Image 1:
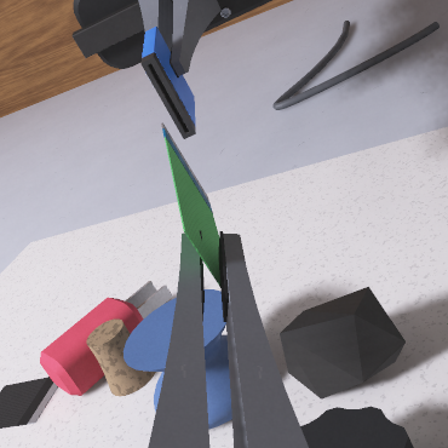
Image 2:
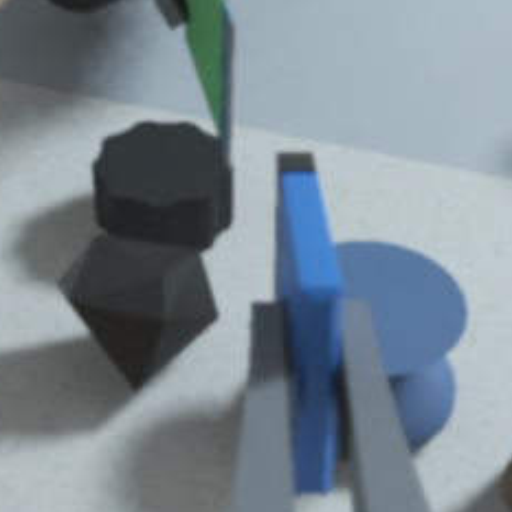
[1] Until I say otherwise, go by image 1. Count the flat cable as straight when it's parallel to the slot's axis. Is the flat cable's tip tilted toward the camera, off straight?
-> No.

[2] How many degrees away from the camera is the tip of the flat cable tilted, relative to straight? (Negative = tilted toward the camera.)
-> 4°

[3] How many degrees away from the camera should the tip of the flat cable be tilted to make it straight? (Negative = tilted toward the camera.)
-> -4°

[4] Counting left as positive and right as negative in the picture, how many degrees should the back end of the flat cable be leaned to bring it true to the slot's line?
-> 6°

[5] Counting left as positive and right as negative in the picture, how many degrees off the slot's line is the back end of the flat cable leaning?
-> -6°

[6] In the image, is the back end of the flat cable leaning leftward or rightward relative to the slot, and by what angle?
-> Rightward, 6°

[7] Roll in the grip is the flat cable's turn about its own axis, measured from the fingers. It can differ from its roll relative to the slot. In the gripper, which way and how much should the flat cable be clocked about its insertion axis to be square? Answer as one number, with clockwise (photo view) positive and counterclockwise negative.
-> 30°

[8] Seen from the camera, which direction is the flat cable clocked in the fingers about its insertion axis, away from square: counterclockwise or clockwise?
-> counterclockwise

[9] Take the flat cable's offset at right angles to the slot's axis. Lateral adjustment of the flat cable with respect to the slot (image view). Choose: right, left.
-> Left

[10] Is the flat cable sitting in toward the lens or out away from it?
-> in
